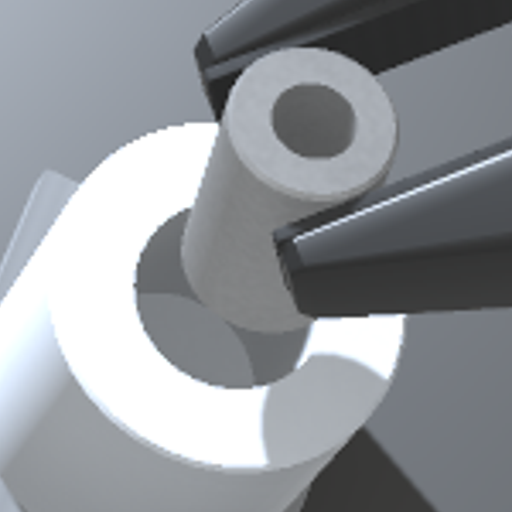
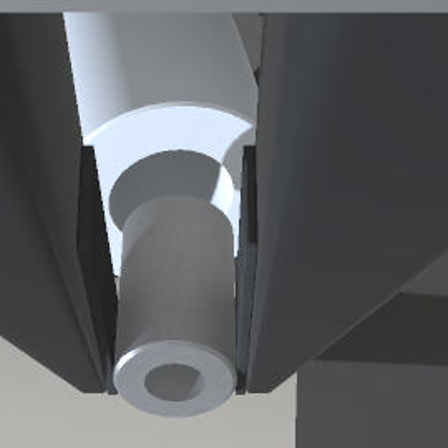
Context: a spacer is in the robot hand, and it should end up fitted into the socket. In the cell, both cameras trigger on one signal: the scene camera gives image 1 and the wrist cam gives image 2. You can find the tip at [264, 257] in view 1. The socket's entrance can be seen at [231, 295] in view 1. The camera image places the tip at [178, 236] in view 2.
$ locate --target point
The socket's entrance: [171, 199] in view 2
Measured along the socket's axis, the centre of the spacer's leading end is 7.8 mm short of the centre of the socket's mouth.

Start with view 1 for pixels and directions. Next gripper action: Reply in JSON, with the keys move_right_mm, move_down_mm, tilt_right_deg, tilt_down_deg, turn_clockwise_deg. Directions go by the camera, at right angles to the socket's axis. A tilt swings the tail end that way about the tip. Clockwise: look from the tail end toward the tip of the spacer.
{"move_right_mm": -0.8, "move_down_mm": 0.7, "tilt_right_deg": 4, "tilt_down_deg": 9, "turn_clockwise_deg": 0}
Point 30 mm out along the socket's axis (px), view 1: [324, 176]
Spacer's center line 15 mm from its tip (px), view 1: [297, 167]
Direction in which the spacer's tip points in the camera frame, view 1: [-0.27, 0.41, 0.87]
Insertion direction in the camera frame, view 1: [-0.35, 0.25, 0.90]
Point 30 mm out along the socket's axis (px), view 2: [215, 382]
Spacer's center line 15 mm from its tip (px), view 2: [176, 330]
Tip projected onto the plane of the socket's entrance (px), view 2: [168, 193]
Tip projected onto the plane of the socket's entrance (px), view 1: [241, 287]

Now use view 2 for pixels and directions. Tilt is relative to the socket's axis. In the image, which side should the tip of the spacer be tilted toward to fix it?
Left

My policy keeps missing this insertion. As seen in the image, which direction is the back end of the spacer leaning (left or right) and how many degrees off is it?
Left, 10 degrees
